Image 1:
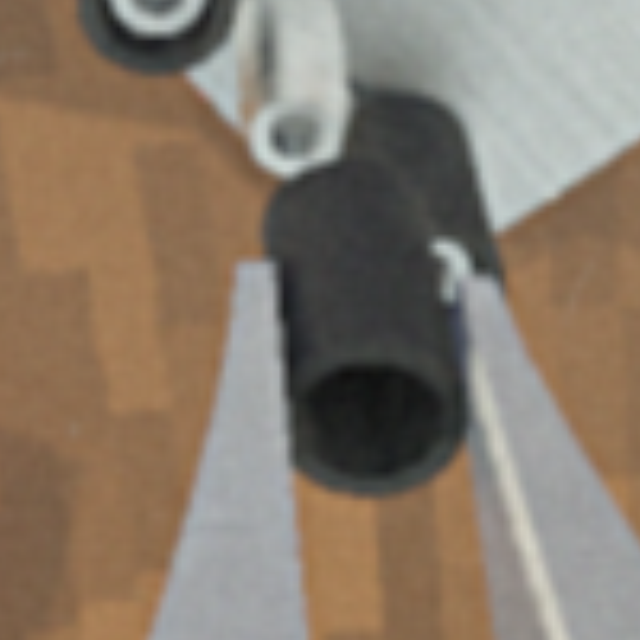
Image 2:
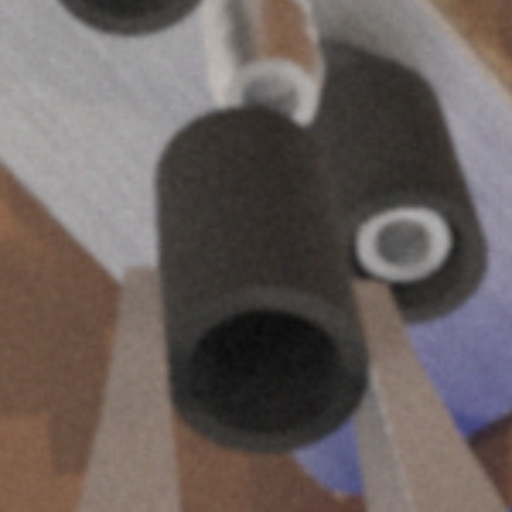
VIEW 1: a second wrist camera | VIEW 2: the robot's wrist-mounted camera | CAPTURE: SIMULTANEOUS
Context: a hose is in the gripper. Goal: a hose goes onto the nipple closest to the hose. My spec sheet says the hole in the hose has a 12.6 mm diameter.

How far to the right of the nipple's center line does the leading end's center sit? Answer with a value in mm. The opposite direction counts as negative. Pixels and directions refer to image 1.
+4
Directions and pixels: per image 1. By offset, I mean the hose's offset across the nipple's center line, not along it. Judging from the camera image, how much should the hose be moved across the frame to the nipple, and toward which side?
4 mm toward the left
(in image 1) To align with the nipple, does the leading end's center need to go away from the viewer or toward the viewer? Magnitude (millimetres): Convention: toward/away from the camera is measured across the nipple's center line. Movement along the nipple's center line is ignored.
Toward, 1 mm
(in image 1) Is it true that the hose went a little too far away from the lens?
Yes
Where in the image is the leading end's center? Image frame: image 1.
(344, 227)
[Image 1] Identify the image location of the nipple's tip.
(295, 136)
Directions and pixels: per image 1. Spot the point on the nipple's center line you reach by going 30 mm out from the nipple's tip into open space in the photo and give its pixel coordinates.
(310, 302)
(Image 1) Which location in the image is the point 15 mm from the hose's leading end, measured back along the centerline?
(356, 318)
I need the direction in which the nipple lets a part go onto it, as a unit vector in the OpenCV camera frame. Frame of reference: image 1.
[0.07, -0.41, 0.91]
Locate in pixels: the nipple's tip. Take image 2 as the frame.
(270, 100)
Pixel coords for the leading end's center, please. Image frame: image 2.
(242, 180)
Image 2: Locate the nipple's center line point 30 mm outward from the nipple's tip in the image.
(299, 266)
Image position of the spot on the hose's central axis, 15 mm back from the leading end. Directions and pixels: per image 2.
(253, 270)
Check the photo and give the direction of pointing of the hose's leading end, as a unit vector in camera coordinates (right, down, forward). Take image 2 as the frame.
[0.08, -0.41, 0.91]
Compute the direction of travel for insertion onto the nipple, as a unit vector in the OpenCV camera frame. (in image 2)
[0.07, -0.41, 0.91]
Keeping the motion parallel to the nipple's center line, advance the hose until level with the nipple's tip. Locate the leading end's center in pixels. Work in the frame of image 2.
(230, 94)
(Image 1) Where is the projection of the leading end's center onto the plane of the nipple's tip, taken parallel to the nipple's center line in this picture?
(334, 141)
